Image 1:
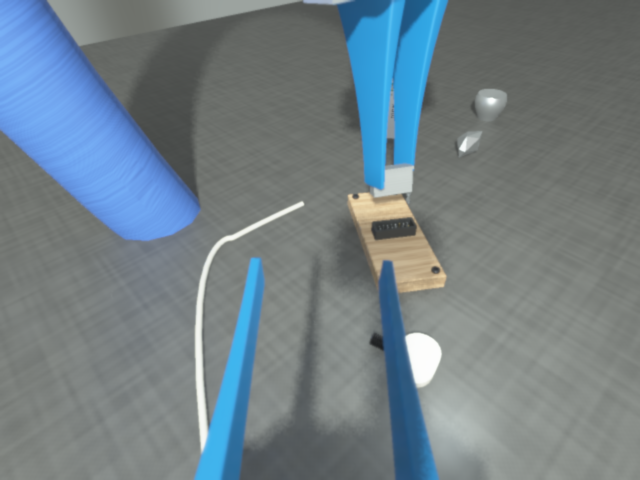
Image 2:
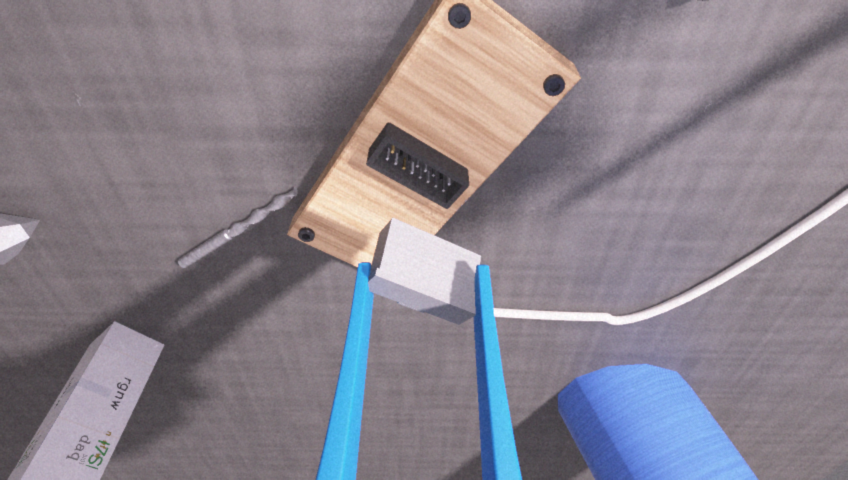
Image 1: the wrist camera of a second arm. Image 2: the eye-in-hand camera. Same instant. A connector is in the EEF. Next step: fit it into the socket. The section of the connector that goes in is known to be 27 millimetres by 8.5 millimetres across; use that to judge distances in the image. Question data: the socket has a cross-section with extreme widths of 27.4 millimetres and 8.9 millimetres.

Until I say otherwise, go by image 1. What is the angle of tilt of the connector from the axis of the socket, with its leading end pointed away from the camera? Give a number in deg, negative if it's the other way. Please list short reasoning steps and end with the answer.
Leading end at [390, 192]
10 mm back along its center line: [390, 178]
If it were straight, that would be at [392, 180]
The difference has a component of 2.1 px farther from the camera
At about 0.81 px/mm, that's 2.1 / 0.81 = 2.6 mm
Its rear end leans asin(2.6 / 10) = 15° that way, so its leading end points closer to the camera
Final answer: -15
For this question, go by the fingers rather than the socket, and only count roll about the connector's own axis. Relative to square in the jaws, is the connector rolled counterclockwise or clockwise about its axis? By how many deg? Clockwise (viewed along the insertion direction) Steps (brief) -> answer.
Across its leading end, its midline runs from [372, 195] to [409, 190]
Square in the fingers, that would run from [377, 198] to [403, 187]
So it's rolled about 27° clockwise
Final answer: 27° clockwise
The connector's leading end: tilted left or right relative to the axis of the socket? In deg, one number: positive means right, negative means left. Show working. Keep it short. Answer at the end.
Leading end at [390, 192]
10 mm back along its center line: [390, 178]
If it were straight, that would be at [392, 180]
The difference has a component of 1.7 px left
At about 1.52 px/mm, that's 1.7 / 1.52 = 1.1 mm
Its rear end leans asin(1.1 / 10) = 6° that way, so its leading end points right
Final answer: 6
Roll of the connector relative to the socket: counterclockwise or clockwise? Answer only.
counterclockwise
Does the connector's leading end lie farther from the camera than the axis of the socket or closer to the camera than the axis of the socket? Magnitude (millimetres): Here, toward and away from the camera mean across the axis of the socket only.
1.3 mm closer
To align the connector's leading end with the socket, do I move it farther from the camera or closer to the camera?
farther
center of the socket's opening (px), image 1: [394, 224]
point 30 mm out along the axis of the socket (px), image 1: [398, 189]
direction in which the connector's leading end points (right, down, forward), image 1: [0.08, 0.90, 0.42]
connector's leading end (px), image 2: [430, 243]
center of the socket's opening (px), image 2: [418, 174]
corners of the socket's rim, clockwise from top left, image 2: [388, 142], [462, 185], [446, 203], [373, 163]
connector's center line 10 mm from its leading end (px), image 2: [424, 274]
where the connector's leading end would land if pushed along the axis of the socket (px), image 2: [431, 183]
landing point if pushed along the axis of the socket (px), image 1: [387, 224]
